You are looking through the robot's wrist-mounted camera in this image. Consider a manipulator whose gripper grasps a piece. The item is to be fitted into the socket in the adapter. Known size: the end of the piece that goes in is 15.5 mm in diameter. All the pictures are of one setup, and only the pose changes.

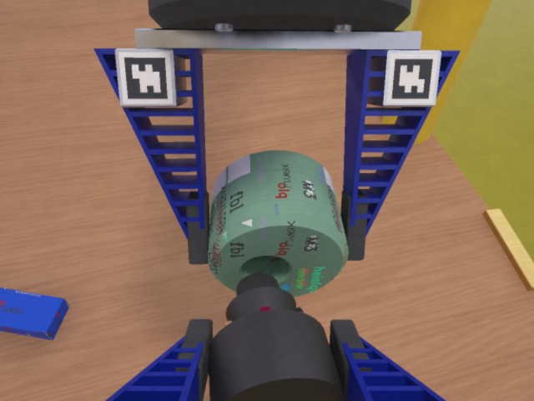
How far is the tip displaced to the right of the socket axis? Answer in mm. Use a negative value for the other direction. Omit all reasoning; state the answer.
-3
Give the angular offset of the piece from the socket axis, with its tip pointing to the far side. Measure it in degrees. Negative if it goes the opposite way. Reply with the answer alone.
10
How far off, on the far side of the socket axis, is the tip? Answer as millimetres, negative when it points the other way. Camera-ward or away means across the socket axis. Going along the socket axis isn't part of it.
3
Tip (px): x=257, y=287
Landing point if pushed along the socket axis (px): x=256, y=277

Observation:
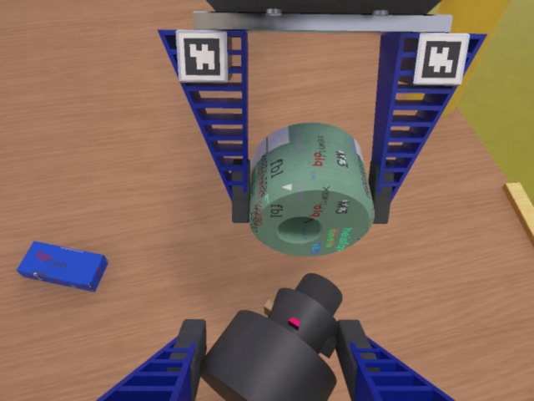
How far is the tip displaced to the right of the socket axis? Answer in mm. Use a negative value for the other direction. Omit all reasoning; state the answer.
7
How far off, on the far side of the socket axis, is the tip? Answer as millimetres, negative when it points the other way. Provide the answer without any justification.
-8
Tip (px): x=323, y=287
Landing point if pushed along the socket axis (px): x=316, y=218
